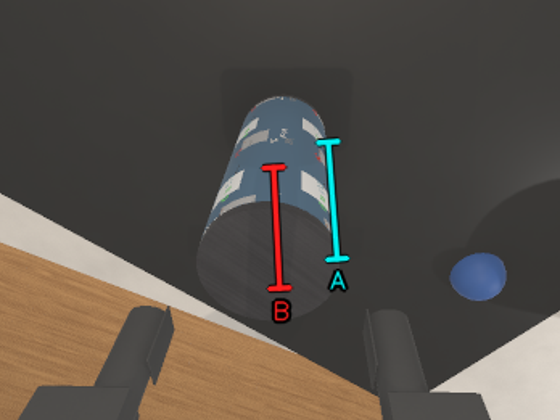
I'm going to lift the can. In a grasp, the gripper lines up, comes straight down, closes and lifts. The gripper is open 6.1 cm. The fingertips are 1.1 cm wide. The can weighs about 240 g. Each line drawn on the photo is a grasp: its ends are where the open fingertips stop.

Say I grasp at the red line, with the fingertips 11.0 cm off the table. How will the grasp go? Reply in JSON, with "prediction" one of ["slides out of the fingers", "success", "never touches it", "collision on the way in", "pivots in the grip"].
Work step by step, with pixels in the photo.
Open fingertips: (273, 167) and (279, 288)
Way in: clear.
The fingers overlap it by 2.4 cm from their tips.
Width at the pads: 5.2 cm
Once gripped, the pads press on it head-on.
Weight: about 240 g
Center of mass: (278, 184), 0.2 cm horizontally from the middle of where it's gripped
The pads can hold that.
Answer: {"prediction": "success"}
